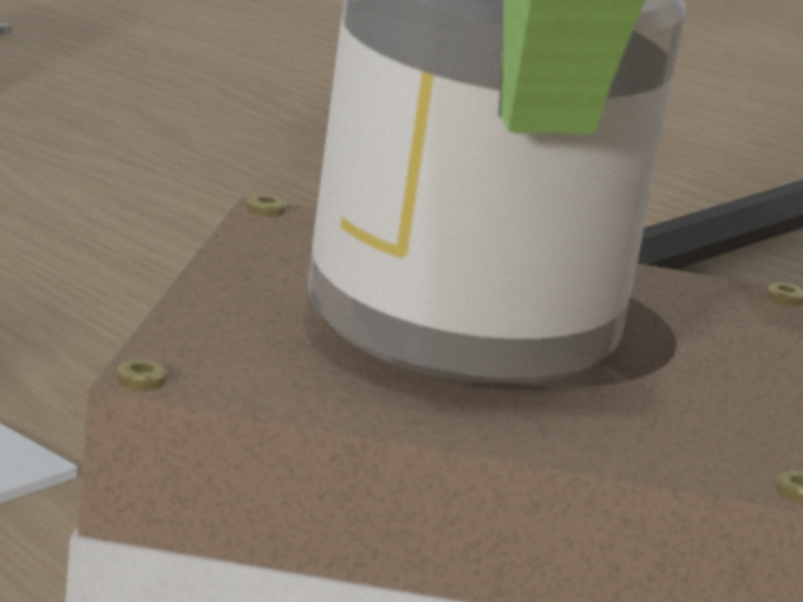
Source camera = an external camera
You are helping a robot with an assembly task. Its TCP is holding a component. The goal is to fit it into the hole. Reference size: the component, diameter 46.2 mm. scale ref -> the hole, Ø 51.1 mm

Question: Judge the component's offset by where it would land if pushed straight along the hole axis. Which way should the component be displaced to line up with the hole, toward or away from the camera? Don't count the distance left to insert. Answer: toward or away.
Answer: away
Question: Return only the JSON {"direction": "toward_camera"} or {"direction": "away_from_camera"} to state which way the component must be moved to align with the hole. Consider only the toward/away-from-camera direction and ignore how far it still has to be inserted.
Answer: {"direction": "away_from_camera"}
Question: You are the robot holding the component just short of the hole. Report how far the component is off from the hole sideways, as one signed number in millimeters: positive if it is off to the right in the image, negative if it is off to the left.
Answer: -7.6 mm
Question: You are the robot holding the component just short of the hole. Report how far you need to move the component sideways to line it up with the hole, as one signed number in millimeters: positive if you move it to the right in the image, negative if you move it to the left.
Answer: +7.6 mm
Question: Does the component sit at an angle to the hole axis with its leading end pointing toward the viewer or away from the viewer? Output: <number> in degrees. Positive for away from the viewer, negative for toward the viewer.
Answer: +3.2
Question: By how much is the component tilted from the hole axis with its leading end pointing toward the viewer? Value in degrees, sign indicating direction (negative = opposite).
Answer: -3.2
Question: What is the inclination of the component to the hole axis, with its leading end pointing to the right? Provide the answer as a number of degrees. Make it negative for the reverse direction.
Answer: -0.9
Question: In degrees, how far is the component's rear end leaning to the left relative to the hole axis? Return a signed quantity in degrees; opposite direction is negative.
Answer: -0.9
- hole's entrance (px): (515, 318)
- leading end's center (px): (464, 316)
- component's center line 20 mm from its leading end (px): (485, 190)
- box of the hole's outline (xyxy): [351, 259, 675, 387]
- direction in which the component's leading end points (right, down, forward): [-0.17, 0.90, 0.39]
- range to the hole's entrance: 31.2 cm
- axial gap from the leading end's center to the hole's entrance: 6.0 mm
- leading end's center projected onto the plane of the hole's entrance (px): (459, 353)
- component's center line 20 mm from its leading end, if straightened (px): (483, 187)
